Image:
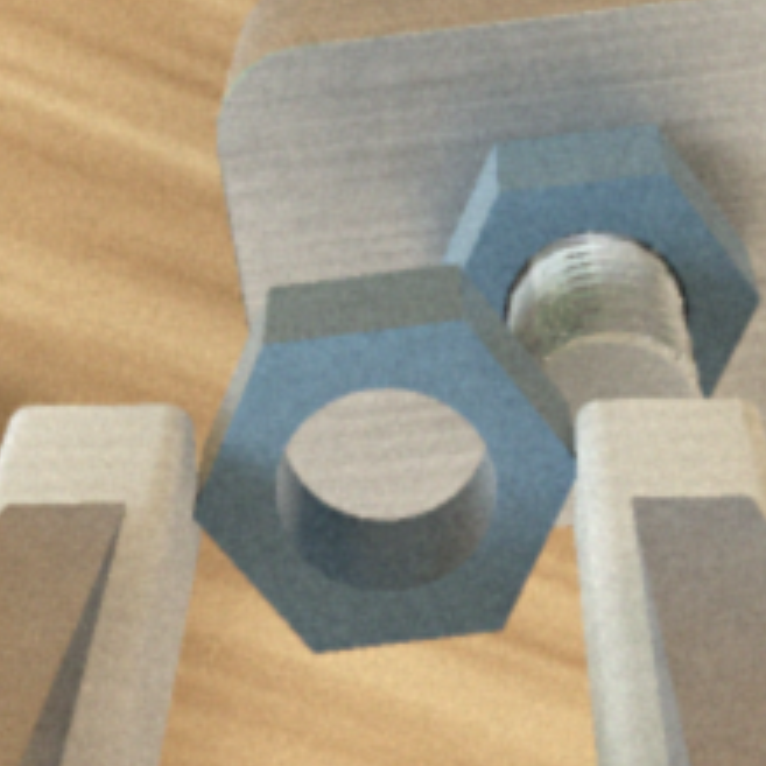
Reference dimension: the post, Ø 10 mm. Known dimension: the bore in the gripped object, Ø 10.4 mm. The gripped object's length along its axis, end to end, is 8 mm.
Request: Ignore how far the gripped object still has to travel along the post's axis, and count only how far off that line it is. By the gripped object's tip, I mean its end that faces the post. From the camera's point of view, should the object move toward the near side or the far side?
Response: Toward the far side.
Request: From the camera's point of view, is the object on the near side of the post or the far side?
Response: The near side.
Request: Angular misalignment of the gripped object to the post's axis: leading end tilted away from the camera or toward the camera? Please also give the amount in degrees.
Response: 4 deg away
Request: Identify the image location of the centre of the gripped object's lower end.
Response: x=385, y=424
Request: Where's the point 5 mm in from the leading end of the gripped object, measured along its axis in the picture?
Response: x=385, y=463
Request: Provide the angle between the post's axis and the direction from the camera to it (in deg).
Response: 26
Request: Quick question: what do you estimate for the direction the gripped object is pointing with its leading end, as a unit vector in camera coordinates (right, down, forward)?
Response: [-0.03, -0.44, 0.90]
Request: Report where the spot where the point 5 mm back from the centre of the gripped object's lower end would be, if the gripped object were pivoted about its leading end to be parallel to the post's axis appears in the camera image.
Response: x=382, y=469
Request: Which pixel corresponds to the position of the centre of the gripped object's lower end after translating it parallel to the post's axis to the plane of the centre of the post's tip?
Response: x=385, y=408
